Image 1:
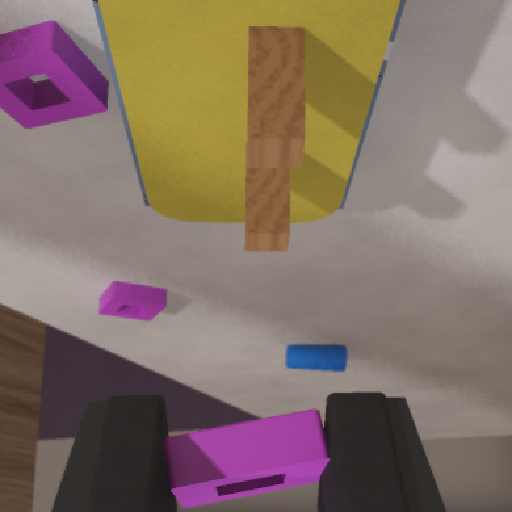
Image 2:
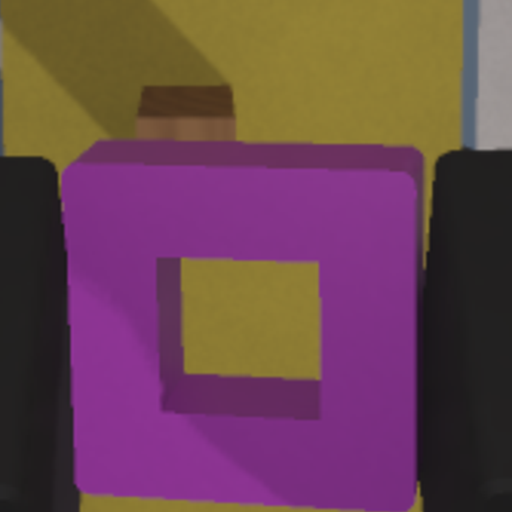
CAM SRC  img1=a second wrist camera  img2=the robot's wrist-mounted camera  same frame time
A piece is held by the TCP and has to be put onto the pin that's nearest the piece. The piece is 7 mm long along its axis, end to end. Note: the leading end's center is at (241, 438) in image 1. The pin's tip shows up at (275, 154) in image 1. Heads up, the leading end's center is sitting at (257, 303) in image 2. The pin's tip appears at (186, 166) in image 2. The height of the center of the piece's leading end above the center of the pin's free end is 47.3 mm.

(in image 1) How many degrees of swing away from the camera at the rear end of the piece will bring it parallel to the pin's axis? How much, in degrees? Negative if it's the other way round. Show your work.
If it were straight, the piece would be seen about 81° from end-on
It's seen about 78° from end-on
Its rear end leans 81 - 78 = 3° towards the camera, so its leading end points away from the camera
=> +3
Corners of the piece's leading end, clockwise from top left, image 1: (161, 437), (319, 406), (308, 439), (176, 465)
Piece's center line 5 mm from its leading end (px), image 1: (248, 471)
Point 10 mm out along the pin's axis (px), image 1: (275, 210)
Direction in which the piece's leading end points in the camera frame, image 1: [-0.19, -0.94, 0.28]
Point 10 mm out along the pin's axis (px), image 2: (185, 188)
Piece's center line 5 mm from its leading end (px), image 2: (244, 328)
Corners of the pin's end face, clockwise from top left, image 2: (136, 117), (235, 117), (235, 214), (137, 214)
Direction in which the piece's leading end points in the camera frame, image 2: [0.19, -0.21, 0.96]
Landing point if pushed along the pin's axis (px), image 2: (240, 167)
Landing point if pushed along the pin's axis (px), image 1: (244, 153)

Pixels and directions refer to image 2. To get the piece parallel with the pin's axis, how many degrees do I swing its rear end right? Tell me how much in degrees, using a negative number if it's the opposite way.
+12
